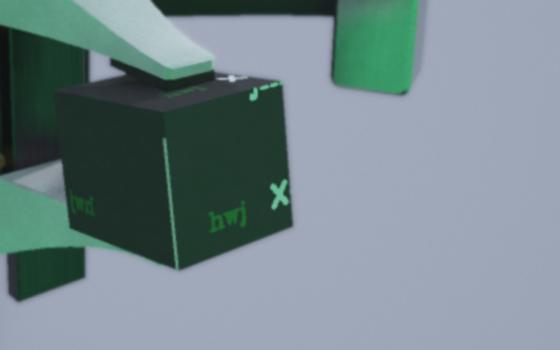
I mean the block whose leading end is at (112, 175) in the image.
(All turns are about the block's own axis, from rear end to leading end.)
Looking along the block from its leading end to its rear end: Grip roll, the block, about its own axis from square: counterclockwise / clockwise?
Counterclockwise
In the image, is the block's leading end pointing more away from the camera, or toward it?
Toward
